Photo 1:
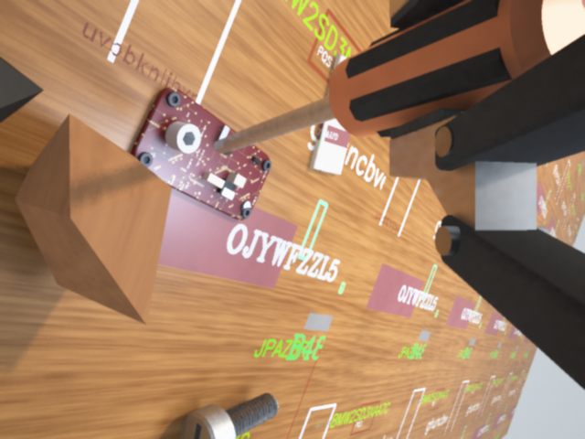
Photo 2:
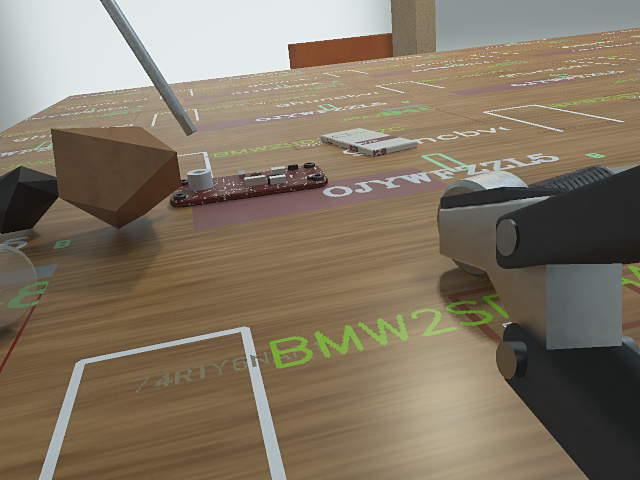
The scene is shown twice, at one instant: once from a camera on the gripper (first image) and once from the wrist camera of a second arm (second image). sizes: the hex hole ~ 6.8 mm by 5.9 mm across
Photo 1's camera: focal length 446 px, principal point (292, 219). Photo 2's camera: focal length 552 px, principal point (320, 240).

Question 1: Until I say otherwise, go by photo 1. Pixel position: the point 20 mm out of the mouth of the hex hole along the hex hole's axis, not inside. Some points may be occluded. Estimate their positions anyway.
(219, 146)
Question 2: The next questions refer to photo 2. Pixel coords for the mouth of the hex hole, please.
(198, 171)
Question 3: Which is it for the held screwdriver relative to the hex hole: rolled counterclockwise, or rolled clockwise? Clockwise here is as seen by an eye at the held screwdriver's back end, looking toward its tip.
Counterclockwise
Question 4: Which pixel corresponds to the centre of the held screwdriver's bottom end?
(192, 133)
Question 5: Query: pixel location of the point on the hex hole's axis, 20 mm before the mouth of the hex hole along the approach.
(191, 133)
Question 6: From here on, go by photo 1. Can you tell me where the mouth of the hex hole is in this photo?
(189, 138)
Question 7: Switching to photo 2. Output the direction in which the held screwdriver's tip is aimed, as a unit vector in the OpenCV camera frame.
[0.50, 0.83, 0.26]
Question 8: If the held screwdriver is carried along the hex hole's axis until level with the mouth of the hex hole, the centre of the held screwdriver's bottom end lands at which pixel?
(199, 171)
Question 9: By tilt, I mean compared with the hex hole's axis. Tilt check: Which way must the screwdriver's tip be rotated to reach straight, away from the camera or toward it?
The tip must be rotated 10° away from the camera.
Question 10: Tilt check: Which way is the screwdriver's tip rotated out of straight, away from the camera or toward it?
The tip is rotated 10° toward the camera.
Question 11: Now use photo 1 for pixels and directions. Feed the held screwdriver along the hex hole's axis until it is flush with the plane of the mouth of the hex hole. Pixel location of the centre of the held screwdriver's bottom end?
(189, 139)
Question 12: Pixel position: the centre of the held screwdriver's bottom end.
(220, 146)
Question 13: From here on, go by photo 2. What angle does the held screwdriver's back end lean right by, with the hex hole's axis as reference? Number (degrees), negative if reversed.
-23
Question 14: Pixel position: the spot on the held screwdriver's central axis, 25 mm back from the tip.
(163, 89)
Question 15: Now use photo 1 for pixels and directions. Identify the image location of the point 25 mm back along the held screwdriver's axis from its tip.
(247, 137)
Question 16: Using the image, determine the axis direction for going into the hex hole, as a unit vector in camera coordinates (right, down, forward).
[-0.76, -0.26, 0.60]
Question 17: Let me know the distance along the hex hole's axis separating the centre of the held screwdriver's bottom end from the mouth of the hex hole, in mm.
19.9
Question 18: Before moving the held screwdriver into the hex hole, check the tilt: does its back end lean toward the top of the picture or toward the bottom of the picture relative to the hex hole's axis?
Up
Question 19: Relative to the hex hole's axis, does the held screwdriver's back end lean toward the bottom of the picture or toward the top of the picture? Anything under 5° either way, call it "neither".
Up
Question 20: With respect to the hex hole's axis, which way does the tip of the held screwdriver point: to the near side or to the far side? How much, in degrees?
21° to the far side
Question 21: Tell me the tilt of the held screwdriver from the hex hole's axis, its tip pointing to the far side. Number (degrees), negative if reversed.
21
